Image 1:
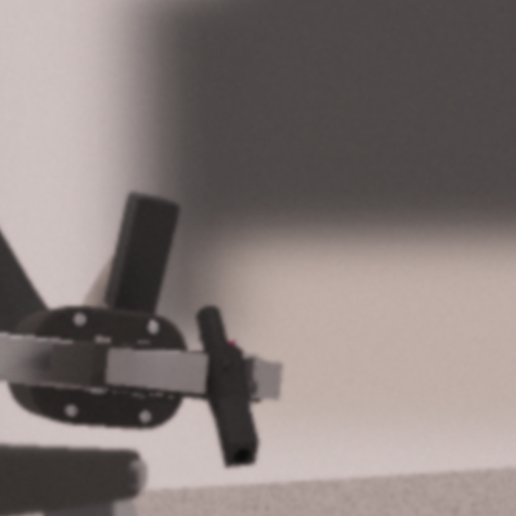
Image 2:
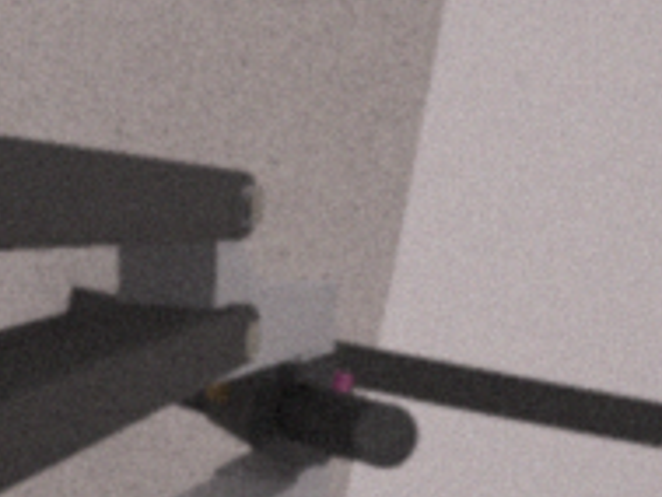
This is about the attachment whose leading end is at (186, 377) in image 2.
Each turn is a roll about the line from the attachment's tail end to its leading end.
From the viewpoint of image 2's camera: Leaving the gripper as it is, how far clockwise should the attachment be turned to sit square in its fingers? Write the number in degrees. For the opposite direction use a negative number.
-18

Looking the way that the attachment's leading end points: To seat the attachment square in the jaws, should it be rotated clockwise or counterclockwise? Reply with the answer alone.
counterclockwise
